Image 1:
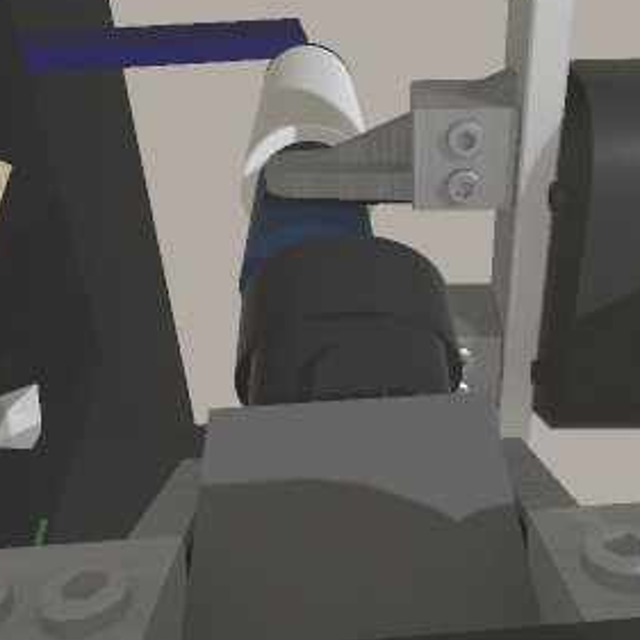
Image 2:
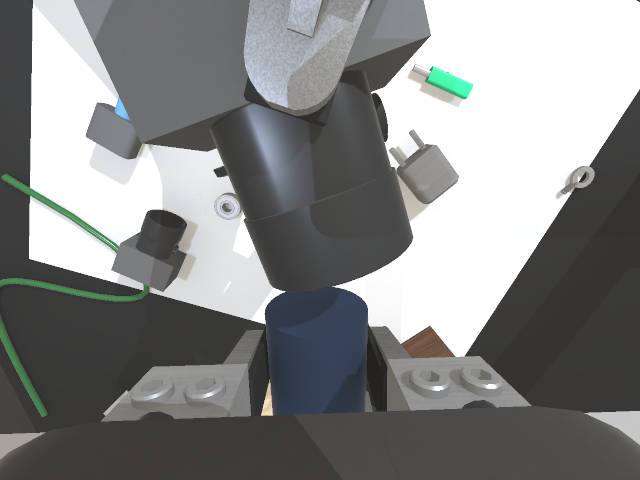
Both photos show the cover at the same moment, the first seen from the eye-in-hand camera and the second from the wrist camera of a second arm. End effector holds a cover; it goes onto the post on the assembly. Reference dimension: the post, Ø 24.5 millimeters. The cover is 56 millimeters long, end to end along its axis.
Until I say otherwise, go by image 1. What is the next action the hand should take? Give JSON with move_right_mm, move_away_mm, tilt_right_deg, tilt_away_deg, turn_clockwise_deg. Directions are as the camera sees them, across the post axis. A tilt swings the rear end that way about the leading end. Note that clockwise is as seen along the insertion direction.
{"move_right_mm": -5.3, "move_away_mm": 5.0, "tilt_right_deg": 1, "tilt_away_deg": -18, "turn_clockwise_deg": 0}

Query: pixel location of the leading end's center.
(345, 307)

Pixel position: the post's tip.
(311, 287)

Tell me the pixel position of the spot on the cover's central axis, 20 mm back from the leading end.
(352, 426)

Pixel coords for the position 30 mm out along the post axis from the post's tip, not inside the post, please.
(313, 402)

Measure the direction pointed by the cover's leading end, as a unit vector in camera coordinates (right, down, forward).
[-0.07, -0.71, 0.70]

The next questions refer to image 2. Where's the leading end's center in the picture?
(338, 254)

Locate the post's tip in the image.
(316, 307)

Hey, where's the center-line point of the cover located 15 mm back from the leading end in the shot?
(315, 185)

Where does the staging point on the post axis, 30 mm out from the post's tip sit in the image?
(313, 180)

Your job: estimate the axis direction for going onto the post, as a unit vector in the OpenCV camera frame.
[0.02, 0.96, 0.27]

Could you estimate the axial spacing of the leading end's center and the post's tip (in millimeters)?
15

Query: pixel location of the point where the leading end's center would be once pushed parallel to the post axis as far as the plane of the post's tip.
(338, 318)

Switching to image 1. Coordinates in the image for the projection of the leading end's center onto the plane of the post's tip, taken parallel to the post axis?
(341, 259)

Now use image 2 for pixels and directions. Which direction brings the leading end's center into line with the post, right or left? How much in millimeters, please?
5 mm left

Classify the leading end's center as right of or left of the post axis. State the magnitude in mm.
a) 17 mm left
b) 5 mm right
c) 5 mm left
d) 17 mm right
b
